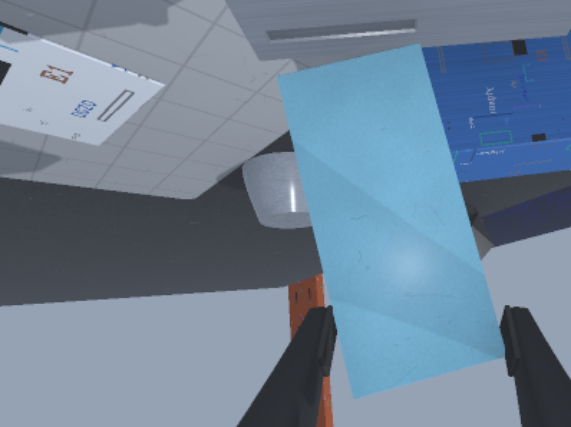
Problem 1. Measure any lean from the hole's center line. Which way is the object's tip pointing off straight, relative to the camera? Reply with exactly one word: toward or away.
toward
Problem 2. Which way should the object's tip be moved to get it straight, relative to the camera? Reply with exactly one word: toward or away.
away
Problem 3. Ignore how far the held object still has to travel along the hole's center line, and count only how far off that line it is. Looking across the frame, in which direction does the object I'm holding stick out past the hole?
To the right.
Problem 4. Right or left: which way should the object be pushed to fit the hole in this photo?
It should be pushed to the left.
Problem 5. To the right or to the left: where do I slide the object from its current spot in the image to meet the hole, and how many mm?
To the left, 1.1 mm
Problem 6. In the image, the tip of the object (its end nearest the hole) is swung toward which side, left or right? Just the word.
left
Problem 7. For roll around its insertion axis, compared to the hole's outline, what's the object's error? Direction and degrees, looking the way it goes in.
Counterclockwise 2°
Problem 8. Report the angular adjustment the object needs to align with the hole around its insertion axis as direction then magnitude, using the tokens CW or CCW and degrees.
CW 2
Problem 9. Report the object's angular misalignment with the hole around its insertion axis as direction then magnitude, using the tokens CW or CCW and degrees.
CCW 2
